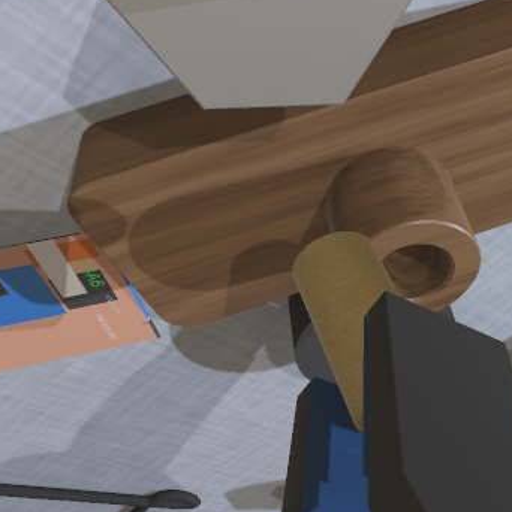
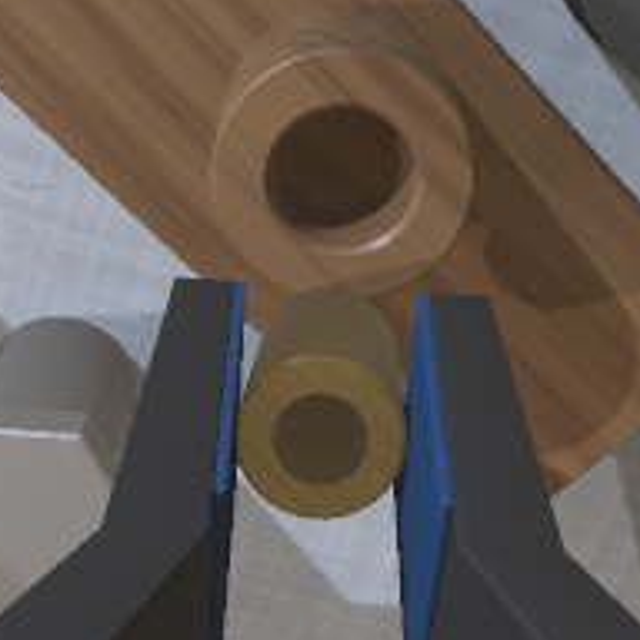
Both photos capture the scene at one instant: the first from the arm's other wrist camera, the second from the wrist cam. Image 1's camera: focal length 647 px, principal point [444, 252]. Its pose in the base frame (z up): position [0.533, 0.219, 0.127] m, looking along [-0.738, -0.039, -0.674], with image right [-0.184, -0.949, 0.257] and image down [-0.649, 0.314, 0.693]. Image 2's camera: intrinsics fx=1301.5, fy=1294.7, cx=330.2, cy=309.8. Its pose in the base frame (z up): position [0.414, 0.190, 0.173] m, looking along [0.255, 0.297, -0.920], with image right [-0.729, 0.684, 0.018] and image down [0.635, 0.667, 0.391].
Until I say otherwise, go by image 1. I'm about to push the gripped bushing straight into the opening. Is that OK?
Not yet. Tilt the gripped bushing's tail end 10° left and 5° toward the camera, pivoting on its tip. Shift the gripped bushing 13.4 mm right and 12.5 mm away from the camera. Then guide it straight in.
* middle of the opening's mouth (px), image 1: [413, 275]
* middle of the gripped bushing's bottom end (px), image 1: [333, 261]
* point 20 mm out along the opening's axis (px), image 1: [439, 358]
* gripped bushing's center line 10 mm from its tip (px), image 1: [354, 304]
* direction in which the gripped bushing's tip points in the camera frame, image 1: [-0.43, -0.70, 0.57]
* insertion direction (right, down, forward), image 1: [-0.26, -0.69, 0.67]
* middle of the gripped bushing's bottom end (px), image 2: [327, 355]
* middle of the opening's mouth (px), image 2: [343, 181]
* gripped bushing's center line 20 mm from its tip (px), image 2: [323, 406]
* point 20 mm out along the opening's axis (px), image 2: [349, 248]
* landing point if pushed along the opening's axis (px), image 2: [327, 341]
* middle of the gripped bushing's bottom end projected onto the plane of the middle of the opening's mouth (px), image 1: [330, 248]
